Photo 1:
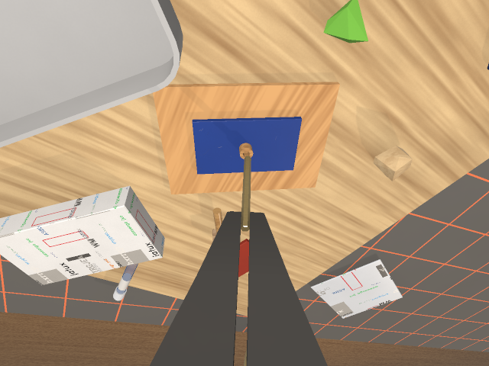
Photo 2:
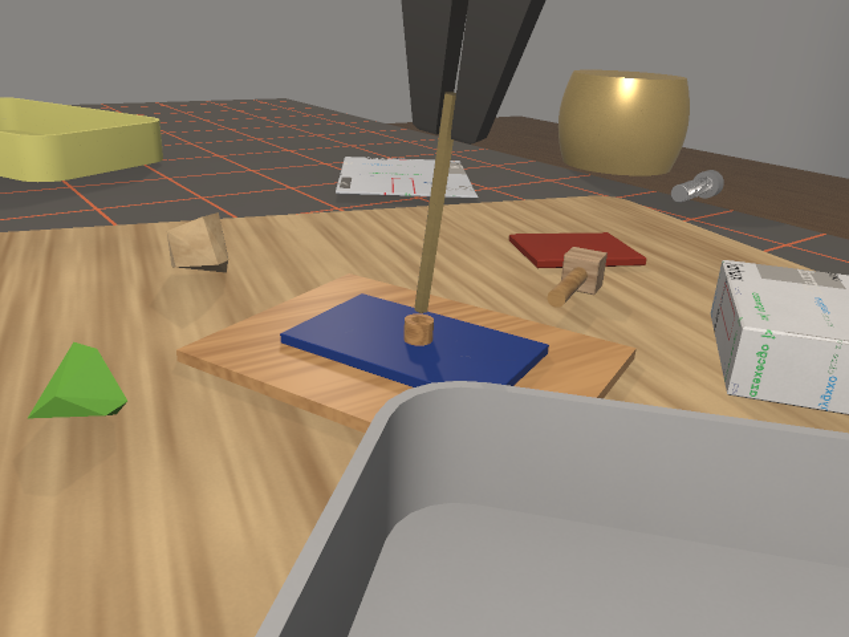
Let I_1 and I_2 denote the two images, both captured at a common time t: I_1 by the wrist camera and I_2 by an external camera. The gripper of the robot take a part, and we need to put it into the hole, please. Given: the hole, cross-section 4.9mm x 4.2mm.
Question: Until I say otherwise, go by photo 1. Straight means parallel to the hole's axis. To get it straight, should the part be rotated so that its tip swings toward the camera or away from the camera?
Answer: Toward the camera
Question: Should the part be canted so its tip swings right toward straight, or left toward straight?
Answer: Left
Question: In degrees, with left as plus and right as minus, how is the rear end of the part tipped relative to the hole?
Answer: +7°
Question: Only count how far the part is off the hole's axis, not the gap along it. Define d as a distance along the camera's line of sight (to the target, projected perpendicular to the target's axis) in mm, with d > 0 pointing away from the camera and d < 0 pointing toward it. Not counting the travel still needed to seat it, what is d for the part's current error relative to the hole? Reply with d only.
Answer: 2
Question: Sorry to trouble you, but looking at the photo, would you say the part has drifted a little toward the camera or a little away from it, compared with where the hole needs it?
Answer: away
